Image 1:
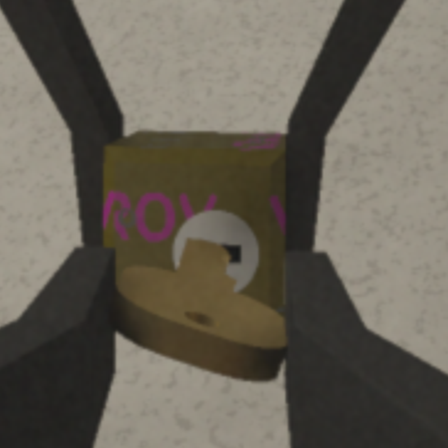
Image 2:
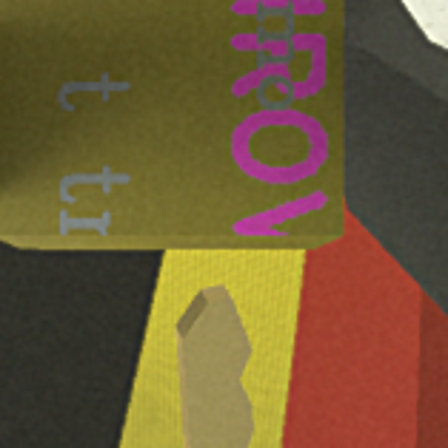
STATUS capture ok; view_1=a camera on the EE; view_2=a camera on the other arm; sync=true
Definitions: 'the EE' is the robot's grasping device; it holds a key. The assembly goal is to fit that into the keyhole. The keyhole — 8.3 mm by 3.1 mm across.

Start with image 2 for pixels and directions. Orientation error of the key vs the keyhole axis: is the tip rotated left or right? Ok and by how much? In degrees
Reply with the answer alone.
3.8° left
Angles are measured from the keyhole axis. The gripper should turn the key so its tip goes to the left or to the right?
So the tip goes to the right.
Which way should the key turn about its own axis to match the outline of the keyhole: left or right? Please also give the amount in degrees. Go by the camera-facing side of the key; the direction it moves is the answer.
17.1° left
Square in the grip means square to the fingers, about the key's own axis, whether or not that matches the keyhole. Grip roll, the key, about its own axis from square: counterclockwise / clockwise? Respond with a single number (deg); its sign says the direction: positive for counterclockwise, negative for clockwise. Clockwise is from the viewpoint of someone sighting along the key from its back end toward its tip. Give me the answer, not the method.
-16.9
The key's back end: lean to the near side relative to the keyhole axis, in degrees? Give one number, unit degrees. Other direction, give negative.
-0.4
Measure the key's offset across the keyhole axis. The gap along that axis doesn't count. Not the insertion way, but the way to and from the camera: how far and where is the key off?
2.5 mm too close to the camera
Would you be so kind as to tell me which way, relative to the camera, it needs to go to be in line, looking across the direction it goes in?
Away from the camera
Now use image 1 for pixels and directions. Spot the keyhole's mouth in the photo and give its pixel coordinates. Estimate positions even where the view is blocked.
[215, 253]
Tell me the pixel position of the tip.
[210, 250]
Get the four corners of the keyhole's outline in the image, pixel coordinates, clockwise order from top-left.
[190, 243], [241, 244], [241, 264], [190, 262]
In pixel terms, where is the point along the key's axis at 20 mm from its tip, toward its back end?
[205, 283]
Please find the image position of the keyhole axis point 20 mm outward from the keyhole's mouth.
[202, 282]
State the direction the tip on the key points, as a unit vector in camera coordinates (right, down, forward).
[0.04, 0.01, 1.00]
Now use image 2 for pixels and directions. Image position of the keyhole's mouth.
[214, 179]
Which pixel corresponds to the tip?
[215, 293]
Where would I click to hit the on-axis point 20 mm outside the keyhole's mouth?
[215, 375]
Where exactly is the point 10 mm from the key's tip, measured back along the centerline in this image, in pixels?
[223, 392]
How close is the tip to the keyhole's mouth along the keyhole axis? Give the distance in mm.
10.2 mm
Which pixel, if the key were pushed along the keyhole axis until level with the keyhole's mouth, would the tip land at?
[215, 190]
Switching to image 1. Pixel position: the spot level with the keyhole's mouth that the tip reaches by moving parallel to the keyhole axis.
[216, 238]
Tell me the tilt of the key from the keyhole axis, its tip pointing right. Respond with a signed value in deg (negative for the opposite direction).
-3.8
